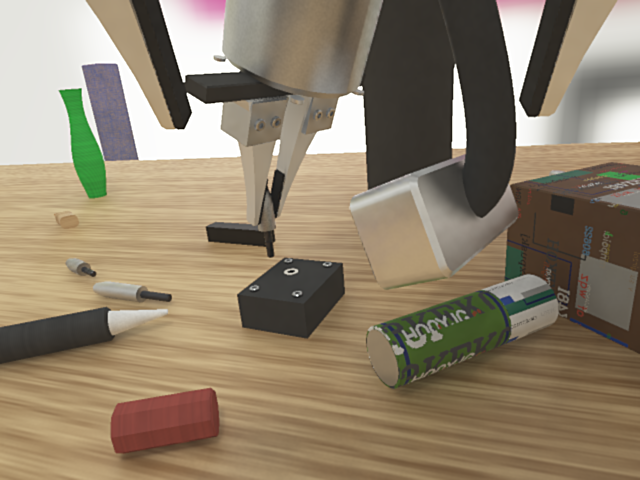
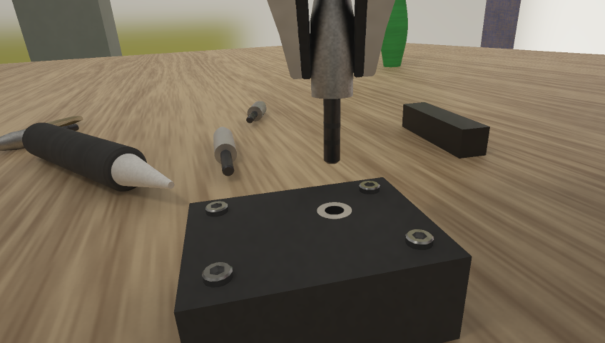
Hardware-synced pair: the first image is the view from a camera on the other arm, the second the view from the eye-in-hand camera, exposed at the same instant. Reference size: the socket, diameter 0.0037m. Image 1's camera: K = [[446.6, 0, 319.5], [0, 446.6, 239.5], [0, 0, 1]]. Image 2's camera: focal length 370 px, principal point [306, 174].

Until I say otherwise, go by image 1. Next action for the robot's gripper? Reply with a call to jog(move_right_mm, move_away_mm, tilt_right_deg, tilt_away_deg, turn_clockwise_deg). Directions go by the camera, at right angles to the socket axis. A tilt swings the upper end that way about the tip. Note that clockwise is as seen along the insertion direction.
jog(8.4, -8.9, 0, -2, 0)
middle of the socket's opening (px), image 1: [291, 271]
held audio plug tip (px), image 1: [271, 256]
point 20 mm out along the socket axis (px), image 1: [286, 230]
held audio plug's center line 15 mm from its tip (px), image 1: [266, 226]
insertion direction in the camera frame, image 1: [0.09, 0.94, 0.33]
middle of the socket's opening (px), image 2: [334, 210]
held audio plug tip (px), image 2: [331, 162]
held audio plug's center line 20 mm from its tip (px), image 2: [332, 64]
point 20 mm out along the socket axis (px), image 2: [332, 103]
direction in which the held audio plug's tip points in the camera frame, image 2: [0.02, 0.94, 0.35]
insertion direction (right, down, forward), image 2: [0.04, 0.92, 0.38]
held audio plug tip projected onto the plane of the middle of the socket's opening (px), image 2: [332, 183]
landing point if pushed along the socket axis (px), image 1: [272, 266]
